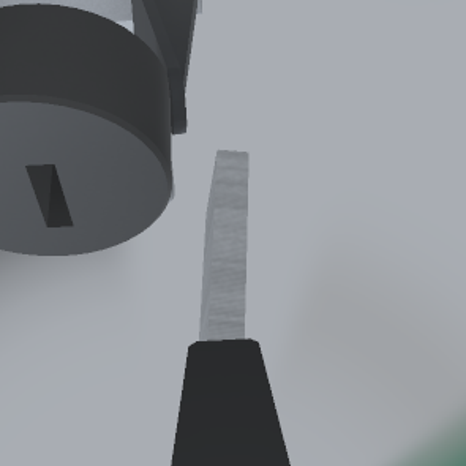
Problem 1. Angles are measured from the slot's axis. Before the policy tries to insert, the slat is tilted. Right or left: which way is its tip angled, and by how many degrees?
Right, 4.7 degrees

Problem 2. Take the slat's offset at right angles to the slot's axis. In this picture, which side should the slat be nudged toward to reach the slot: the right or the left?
It should be nudged toward the left.

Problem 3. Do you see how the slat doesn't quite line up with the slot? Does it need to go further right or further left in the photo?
It needs to go further left.

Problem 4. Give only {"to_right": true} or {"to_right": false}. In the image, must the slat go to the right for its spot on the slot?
{"to_right": false}

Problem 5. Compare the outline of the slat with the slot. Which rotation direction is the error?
Clockwise

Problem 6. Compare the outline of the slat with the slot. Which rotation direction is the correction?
Counterclockwise

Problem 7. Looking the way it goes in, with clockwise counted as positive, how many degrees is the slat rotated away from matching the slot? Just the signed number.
+7.3

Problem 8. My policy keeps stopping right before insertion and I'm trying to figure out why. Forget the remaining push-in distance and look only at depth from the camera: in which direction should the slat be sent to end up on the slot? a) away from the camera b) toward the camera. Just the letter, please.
a

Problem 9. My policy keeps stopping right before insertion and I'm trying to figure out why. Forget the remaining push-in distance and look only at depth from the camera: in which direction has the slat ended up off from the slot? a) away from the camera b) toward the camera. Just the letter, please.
b

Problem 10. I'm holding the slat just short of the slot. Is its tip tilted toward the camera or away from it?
Toward the camera.

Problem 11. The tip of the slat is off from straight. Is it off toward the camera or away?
toward

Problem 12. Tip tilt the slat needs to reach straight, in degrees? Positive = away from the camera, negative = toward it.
+2.8°

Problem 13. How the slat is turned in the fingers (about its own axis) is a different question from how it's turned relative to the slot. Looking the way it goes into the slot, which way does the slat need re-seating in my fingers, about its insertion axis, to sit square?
Counterclockwise

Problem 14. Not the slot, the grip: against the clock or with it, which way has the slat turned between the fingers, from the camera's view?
with

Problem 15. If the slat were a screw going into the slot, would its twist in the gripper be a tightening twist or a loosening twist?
It would be a tightening twist of 7.4 degrees.
